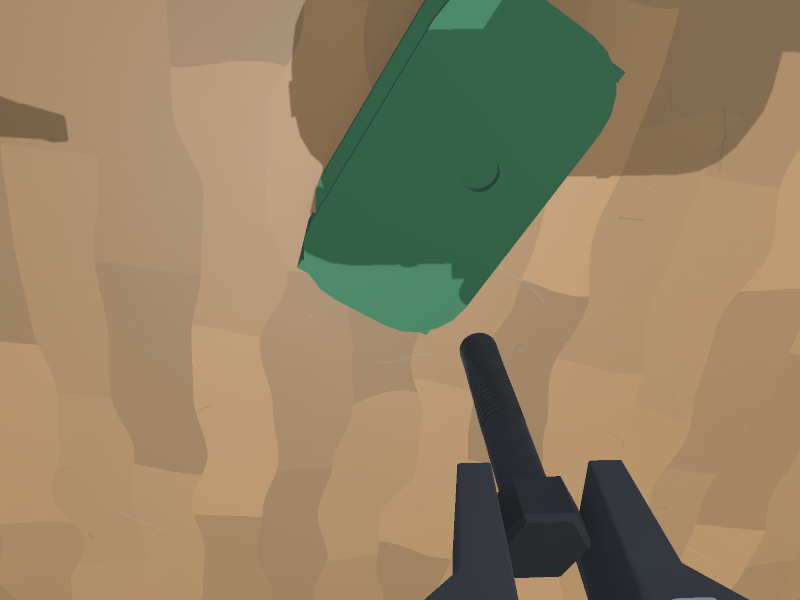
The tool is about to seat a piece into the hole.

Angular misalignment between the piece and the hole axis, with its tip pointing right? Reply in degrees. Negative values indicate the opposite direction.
-2.3
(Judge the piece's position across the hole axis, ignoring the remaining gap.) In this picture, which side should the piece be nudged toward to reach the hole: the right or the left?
It should be nudged toward the right.
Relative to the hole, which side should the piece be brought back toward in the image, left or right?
Right
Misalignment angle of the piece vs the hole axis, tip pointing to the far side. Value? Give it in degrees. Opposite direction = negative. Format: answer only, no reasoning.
0.4
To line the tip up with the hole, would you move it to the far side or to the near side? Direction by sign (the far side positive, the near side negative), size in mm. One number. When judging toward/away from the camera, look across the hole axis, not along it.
-38
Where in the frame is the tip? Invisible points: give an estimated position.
[477, 347]
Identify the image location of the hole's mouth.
[479, 172]
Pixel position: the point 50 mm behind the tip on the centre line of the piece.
[522, 485]
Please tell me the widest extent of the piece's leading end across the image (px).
37 px
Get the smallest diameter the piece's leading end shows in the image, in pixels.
30 px
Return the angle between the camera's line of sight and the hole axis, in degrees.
20.0°
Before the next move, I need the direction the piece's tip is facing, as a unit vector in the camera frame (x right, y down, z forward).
[-0.07, -0.47, 0.88]
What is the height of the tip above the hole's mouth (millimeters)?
21 mm
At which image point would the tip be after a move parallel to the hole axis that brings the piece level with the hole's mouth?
[467, 308]
